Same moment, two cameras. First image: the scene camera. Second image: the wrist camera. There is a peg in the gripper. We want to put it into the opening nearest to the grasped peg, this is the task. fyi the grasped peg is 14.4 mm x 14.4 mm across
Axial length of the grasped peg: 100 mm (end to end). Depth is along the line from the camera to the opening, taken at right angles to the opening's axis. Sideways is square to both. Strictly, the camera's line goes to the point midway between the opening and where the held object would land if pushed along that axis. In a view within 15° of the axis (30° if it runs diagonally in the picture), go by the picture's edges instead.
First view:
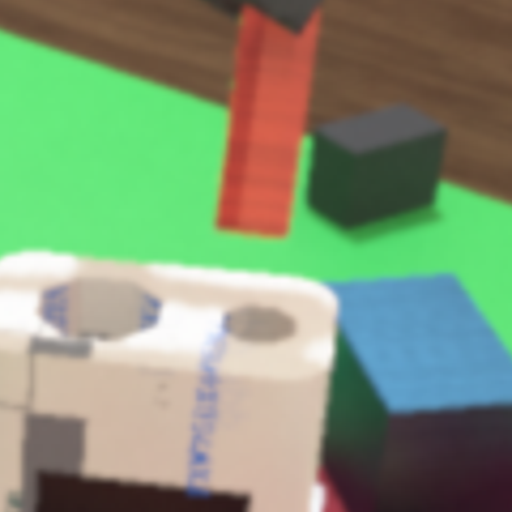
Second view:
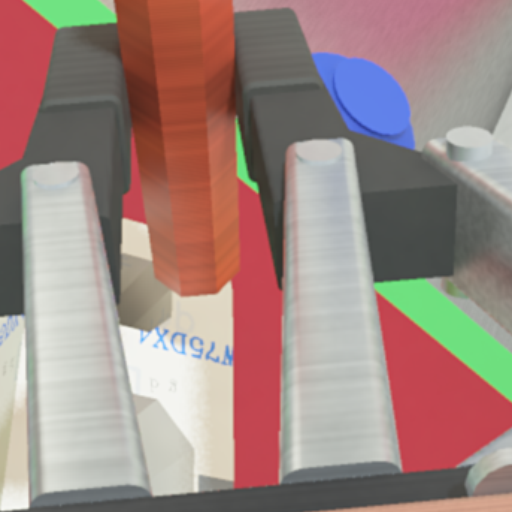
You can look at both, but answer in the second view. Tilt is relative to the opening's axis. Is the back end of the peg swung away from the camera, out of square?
No
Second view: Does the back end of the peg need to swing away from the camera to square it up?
Yes
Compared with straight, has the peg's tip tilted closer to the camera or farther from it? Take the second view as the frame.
Farther from the camera.
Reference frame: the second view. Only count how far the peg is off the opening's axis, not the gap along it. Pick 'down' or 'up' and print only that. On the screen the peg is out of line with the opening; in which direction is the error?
down
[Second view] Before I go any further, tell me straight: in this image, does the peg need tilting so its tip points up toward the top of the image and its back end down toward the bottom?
Yes
